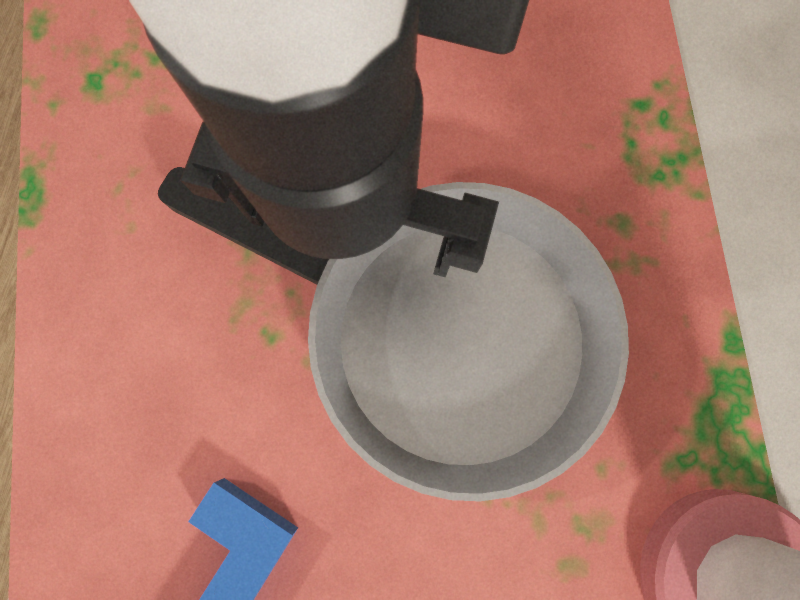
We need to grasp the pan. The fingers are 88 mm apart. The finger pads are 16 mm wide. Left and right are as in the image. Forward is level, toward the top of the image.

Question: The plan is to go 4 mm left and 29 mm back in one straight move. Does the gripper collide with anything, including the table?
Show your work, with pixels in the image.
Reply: Path of the gripper's tip: (351, 235) to (343, 292)
Height above the table: 46 mm to 46 mm
Nothing is in the way.
Answer: No
